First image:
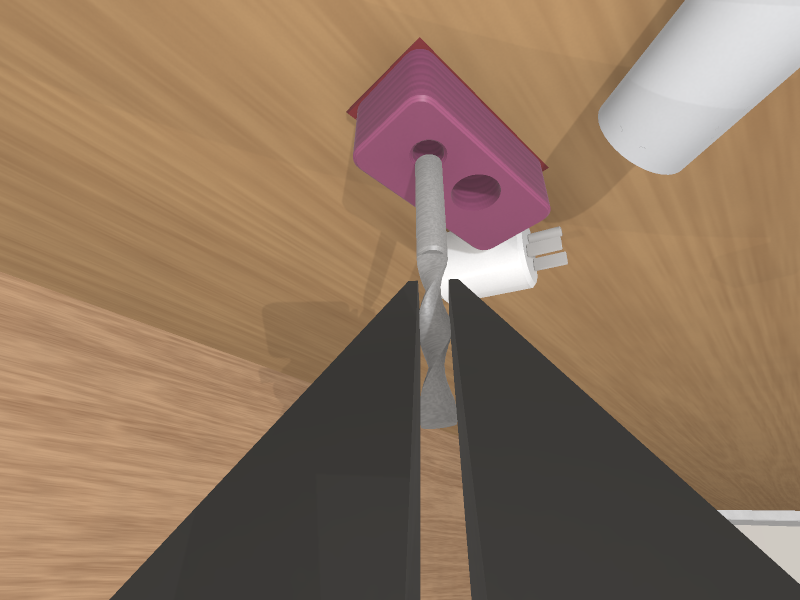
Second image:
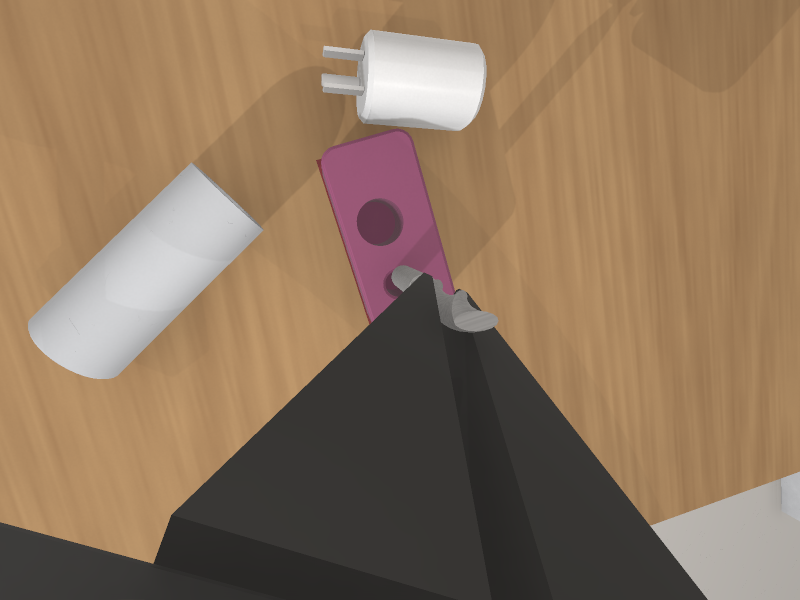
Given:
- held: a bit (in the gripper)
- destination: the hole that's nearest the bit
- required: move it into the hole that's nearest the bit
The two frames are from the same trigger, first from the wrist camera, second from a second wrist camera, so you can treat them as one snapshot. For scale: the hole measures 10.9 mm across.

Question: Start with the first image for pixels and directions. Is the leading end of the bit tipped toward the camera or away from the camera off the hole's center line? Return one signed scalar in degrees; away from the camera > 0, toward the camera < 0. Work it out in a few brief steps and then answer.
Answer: Leading end at [428, 163]
50 mm back along its center line: [433, 282]
If it were straight, that would be at [432, 282]
The difference has a component of 0.4 px away from the camera
At about 1.96 px/mm, that's 0.4 / 1.96 = 0.2 mm
Its rear end leans asin(0.2 / 50) = 0° that way
Answer: 0
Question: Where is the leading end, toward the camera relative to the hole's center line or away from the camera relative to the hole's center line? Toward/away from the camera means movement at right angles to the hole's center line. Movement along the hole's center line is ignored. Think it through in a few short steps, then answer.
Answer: Leading end at [428, 163], hole at [428, 155]
Gap along the axis ≈ 0.2 mm
Pushed straight in, it lands at [428, 163]
Its miss has a component of 7.6 px away from the camera
Scale that way ≈ 2.33 px/mm
Offset = 7.6 / 2.33 = 3.3 mm
Answer: Away
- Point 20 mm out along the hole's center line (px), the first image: [429, 197]
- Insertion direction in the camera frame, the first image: [0.01, -0.85, 0.53]
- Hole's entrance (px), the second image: [399, 283]
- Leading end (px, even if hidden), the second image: [402, 276]
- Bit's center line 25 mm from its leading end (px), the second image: [414, 283]
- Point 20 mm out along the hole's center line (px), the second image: [407, 290]
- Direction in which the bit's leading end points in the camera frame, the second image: [-0.16, -0.15, 0.98]
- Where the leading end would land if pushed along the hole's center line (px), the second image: [402, 276]
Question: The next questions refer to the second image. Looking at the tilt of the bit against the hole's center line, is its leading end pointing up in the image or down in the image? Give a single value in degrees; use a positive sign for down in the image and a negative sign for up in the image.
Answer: 0
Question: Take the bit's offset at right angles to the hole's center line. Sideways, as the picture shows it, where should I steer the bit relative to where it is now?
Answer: Further left
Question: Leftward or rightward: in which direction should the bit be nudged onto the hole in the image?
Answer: Leftward
